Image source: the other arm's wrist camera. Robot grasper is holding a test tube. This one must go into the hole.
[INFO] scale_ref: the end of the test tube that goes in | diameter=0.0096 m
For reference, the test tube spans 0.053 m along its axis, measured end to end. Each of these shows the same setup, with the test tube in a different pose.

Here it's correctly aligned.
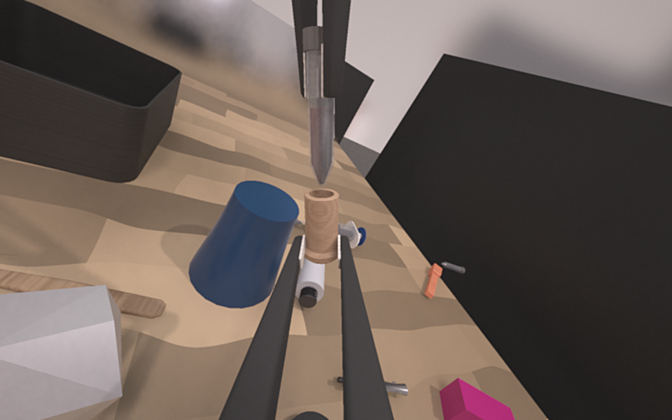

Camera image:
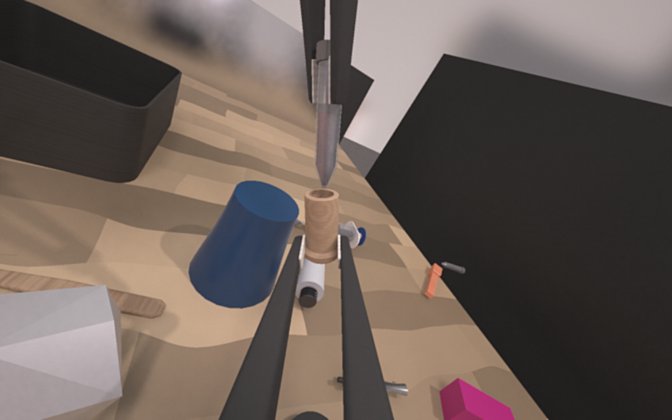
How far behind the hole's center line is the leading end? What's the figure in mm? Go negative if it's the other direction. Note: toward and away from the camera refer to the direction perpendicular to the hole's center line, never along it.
2.7
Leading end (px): x=324, y=187
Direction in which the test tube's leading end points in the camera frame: [-0.07, 0.96, 0.25]

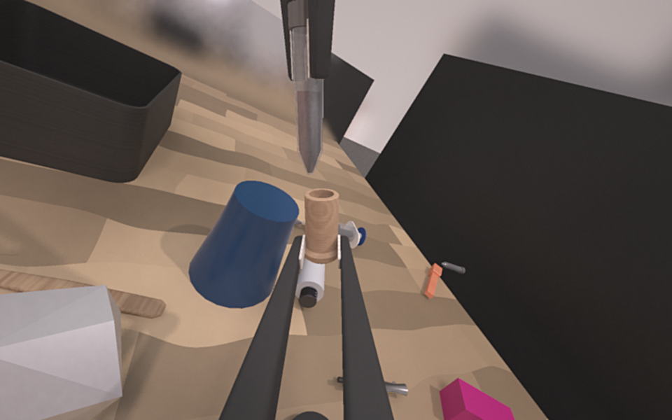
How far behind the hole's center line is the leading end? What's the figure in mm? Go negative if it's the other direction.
-2.8
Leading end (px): x=310, y=174
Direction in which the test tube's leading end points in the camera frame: [-0.03, 0.91, 0.41]

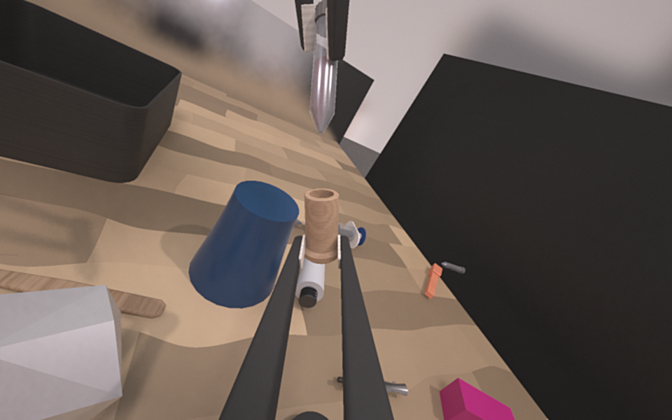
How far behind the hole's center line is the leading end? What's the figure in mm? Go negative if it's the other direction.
0.2
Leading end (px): x=320, y=132
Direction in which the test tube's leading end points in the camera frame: [-0.05, 0.98, -0.17]

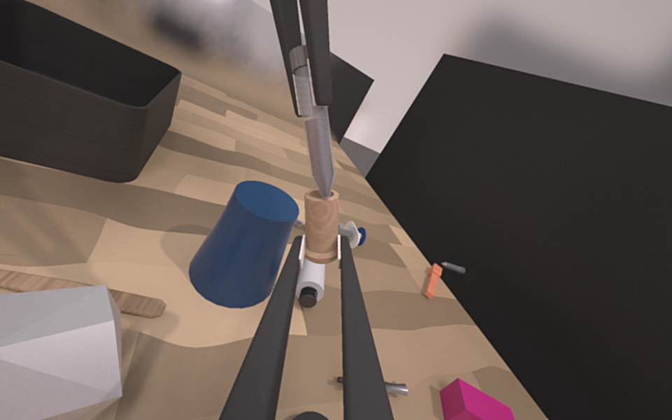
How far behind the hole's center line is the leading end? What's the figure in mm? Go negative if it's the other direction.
-6.8
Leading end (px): x=326, y=198
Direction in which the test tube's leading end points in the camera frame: [0.13, 0.98, 0.16]

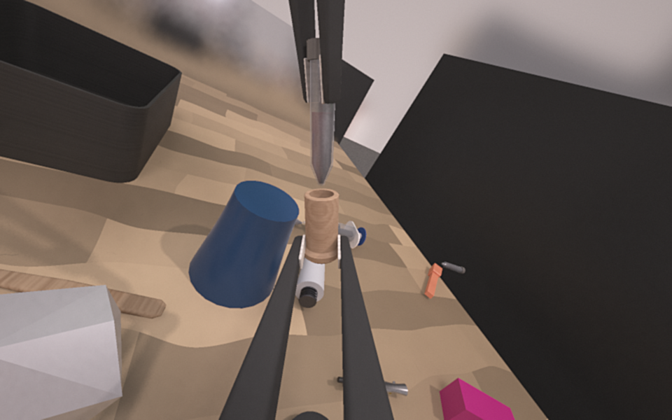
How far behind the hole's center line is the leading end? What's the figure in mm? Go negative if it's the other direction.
6.0
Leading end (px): x=321, y=185
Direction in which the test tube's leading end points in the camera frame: [-0.04, 0.93, 0.37]

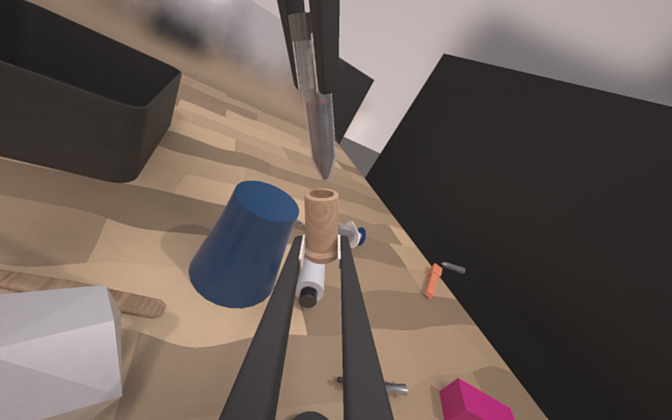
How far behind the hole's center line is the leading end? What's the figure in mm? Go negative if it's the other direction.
-1.8
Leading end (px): x=325, y=180
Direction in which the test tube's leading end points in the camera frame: [0.07, 0.84, 0.54]

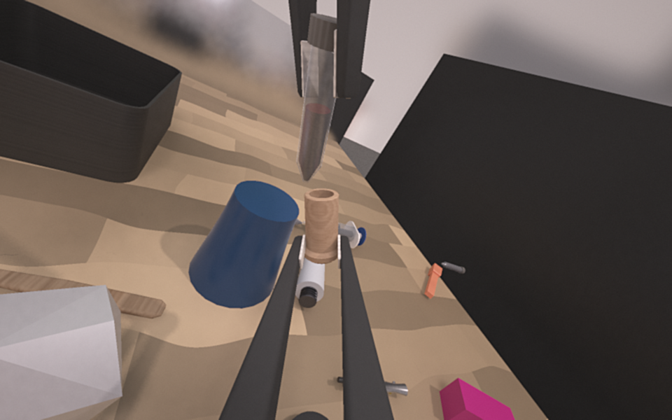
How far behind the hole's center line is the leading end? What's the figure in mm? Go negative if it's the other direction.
-1.8
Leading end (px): x=306, y=181
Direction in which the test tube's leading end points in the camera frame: [-0.21, 0.72, 0.66]
